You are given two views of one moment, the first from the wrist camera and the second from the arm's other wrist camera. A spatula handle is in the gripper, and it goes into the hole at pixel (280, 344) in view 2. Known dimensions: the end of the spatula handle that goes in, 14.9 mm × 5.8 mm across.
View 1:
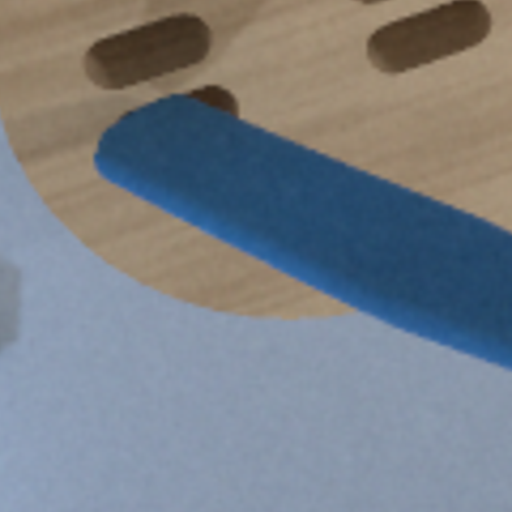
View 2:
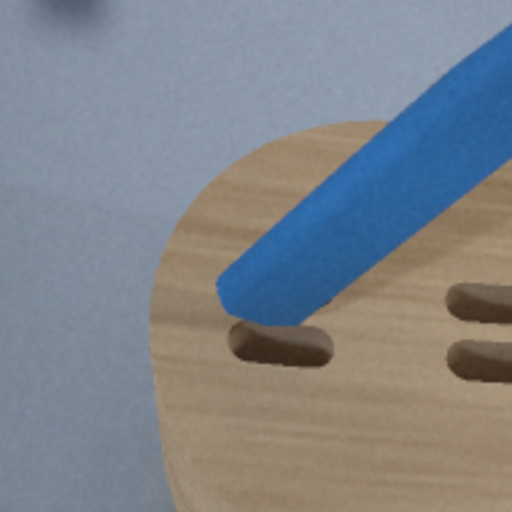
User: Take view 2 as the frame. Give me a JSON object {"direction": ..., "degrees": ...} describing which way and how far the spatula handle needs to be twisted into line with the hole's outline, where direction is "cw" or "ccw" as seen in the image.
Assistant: {"direction": "cw", "degrees": 3}
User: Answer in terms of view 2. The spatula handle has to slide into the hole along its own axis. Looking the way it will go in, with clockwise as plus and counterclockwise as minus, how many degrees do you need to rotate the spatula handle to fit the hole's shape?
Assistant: +3°
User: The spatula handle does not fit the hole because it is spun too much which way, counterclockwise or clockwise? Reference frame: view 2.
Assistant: counterclockwise
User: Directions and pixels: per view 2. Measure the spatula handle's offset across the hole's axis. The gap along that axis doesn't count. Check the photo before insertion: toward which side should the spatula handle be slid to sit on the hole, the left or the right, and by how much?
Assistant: The right, 5.2 mm
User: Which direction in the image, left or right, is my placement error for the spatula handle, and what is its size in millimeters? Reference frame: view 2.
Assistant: Left, 5.2 mm
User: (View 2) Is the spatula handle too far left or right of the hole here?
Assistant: left
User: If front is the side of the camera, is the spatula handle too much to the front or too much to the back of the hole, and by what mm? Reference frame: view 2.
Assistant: Too much to the back, 3.0 mm.
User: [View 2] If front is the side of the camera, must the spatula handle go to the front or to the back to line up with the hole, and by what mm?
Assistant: To the front, 3.0 mm.
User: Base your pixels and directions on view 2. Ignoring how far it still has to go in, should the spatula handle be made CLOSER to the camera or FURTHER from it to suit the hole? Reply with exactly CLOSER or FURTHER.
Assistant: CLOSER
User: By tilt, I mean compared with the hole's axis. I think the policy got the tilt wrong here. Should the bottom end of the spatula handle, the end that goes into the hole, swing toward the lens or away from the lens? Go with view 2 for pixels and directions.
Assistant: away
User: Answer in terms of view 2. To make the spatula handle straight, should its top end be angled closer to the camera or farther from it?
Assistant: It should be angled closer to the camera.
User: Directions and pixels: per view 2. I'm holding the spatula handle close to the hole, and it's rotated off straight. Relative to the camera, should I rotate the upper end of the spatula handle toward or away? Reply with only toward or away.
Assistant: toward
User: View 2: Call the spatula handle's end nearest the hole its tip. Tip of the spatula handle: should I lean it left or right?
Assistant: Right.
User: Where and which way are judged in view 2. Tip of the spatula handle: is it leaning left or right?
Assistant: Left.
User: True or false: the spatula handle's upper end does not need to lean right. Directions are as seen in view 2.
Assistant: true
